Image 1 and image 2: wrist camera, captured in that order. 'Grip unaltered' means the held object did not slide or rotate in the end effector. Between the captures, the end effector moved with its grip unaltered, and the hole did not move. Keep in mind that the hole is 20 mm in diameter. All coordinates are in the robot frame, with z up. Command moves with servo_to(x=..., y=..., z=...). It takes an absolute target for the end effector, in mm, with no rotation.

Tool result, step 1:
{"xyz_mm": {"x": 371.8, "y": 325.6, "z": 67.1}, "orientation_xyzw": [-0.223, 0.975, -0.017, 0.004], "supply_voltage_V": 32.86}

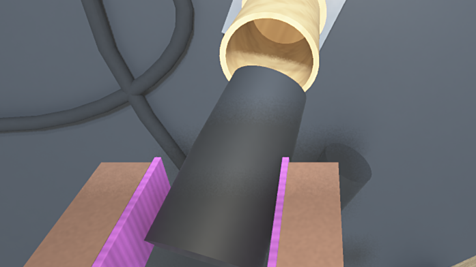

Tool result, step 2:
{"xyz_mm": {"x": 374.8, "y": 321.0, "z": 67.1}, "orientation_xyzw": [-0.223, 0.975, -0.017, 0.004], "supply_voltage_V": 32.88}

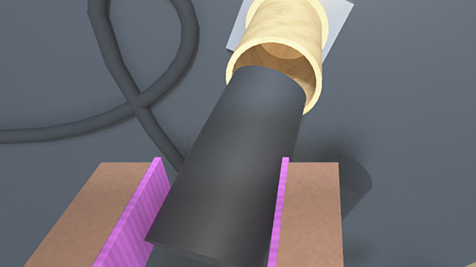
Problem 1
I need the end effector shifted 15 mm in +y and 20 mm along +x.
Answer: servo_to(x=394.8, y=336.0, z=67.1)
